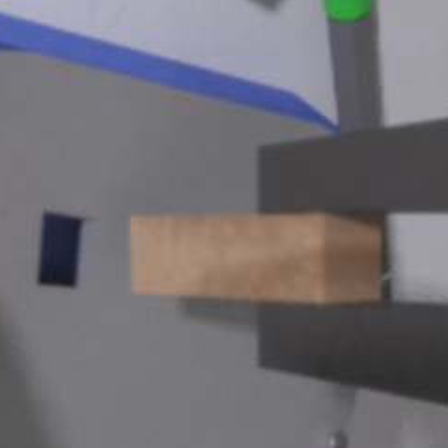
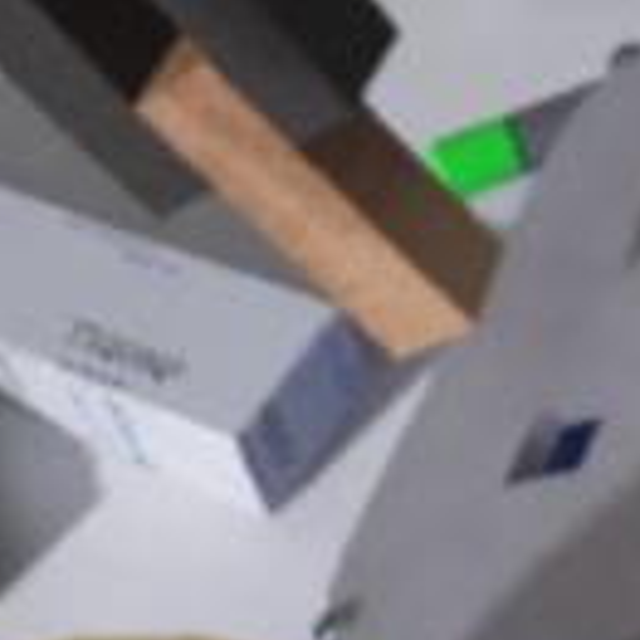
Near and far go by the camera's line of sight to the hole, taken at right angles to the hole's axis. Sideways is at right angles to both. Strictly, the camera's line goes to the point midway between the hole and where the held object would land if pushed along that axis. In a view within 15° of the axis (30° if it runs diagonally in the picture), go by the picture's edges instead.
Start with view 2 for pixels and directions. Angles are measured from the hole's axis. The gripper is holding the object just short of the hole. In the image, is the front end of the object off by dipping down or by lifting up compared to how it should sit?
up

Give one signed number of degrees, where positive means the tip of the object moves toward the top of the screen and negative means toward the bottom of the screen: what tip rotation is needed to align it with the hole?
-2

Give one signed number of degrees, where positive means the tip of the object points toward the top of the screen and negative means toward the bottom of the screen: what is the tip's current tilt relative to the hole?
2

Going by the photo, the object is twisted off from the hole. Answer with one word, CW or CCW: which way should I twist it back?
CW

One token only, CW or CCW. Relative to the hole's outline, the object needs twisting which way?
CW

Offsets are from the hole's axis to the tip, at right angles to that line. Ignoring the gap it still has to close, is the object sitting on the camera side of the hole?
No

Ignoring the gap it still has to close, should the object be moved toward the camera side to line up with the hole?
Yes

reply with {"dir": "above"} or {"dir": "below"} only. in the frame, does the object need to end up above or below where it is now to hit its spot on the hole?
{"dir": "below"}
